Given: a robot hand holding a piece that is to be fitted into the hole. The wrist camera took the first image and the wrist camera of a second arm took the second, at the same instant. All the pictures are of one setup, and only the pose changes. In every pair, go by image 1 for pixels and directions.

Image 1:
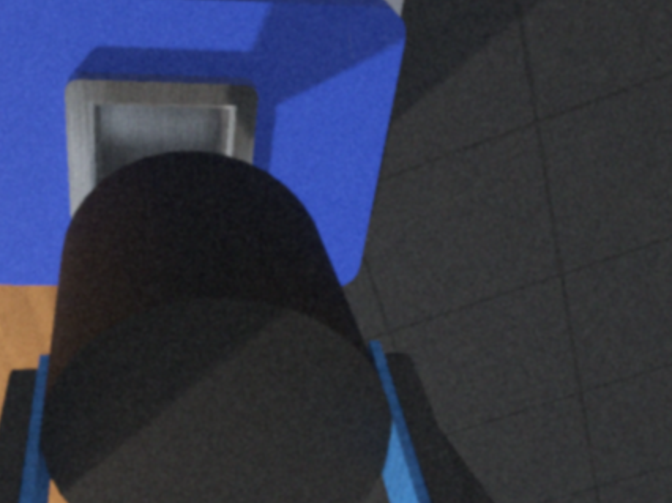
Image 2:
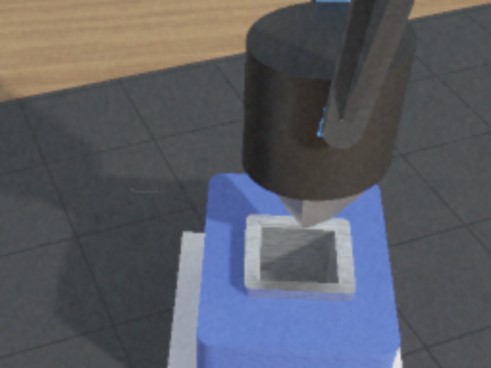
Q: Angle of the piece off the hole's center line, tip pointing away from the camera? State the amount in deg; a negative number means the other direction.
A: 1
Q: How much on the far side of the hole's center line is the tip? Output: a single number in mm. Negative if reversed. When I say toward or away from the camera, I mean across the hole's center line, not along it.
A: 2.5
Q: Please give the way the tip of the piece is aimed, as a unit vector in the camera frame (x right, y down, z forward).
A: [-0.10, -0.54, 0.83]

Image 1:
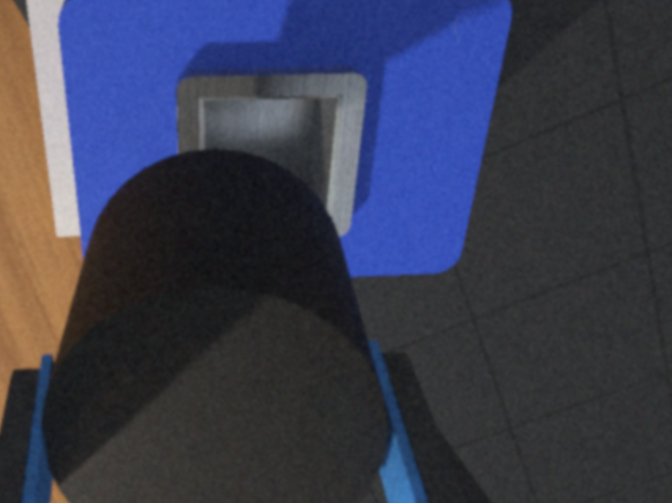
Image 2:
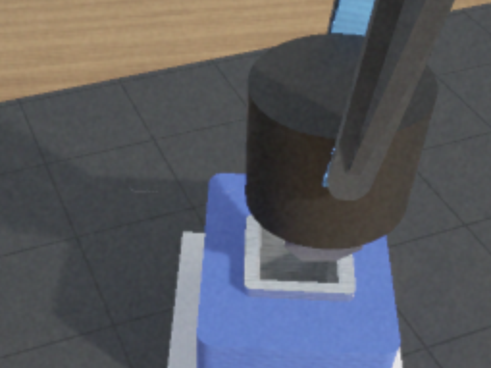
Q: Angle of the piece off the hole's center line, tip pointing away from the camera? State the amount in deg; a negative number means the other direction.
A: 3
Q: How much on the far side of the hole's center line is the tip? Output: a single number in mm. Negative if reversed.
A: 1.8
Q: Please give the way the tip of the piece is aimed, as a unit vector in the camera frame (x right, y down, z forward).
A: [0.00, -0.52, 0.85]
